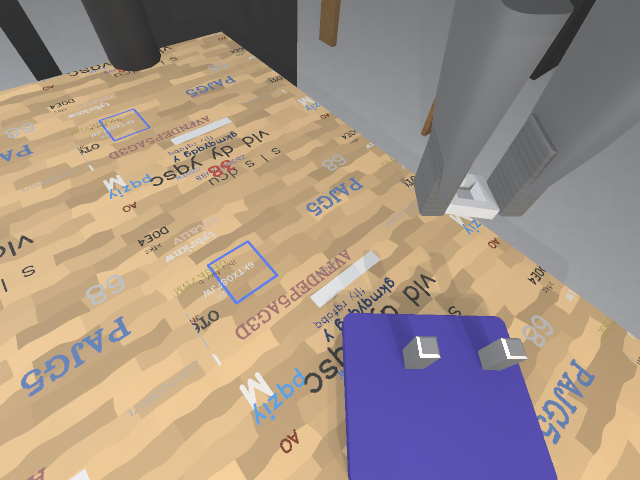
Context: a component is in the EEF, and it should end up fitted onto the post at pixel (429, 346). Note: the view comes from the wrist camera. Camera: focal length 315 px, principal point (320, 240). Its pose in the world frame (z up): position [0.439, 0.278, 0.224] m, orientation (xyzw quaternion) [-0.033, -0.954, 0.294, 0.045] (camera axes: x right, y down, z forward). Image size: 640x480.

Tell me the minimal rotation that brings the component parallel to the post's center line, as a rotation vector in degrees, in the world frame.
[-4, 7, 0]
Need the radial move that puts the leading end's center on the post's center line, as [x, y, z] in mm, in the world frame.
[-0.8, 43.4, 0.0]
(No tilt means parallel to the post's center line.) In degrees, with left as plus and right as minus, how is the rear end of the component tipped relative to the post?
-7°
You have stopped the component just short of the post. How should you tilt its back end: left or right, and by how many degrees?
Left, 7°
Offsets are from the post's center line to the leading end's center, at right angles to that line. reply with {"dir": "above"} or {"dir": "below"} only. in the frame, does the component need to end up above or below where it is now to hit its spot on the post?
{"dir": "below"}
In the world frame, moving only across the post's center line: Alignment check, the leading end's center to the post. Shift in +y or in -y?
+y
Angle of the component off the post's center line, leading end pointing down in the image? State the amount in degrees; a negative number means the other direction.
+5
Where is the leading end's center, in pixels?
(461, 198)
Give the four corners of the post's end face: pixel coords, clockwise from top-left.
(419, 337), (435, 338), (438, 354), (422, 354)
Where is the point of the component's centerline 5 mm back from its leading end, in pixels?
(467, 190)
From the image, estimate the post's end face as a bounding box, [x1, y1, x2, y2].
[419, 337, 438, 354]
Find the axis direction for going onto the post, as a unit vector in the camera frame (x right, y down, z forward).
[-0.07, 0.56, 0.82]
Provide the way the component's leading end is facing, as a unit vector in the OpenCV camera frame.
[-0.18, 0.62, 0.76]
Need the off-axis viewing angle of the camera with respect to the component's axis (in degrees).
57
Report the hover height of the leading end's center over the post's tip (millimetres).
78
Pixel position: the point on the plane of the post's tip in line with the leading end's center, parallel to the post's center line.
(409, 279)
